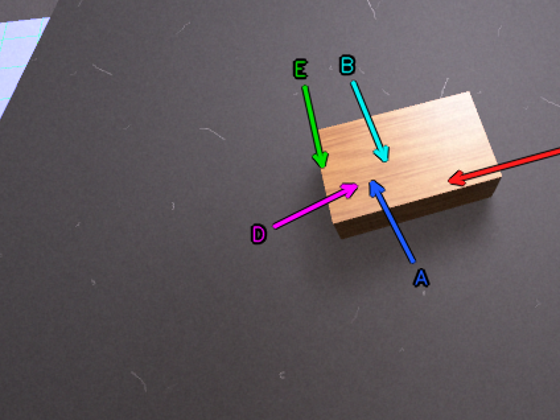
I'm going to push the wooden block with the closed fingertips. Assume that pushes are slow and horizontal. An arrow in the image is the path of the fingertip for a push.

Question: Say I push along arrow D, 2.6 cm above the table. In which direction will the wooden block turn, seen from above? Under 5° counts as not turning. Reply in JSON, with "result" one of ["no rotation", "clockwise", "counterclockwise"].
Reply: {"result": "no rotation"}
